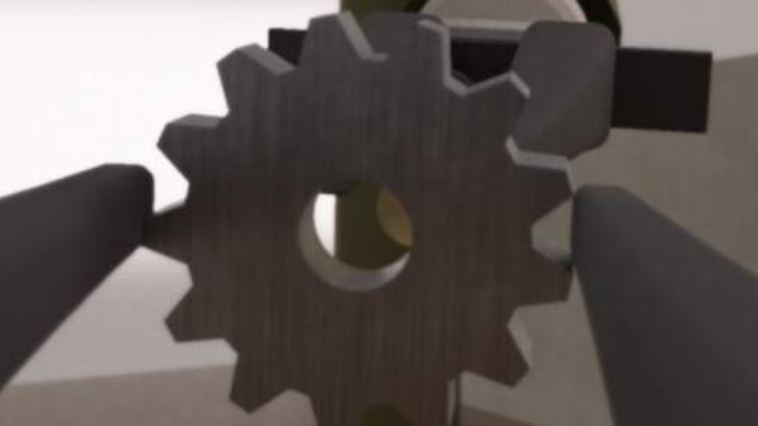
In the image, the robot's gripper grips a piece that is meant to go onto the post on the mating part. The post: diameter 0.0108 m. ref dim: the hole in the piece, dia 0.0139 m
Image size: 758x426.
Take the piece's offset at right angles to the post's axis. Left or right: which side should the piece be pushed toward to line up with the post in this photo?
right
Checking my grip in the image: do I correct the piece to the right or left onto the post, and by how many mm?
Right, 6 mm
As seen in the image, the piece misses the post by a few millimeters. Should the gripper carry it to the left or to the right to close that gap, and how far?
To the right, 6 mm
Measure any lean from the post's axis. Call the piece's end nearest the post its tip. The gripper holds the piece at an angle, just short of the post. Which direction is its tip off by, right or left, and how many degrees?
Right, 4 degrees
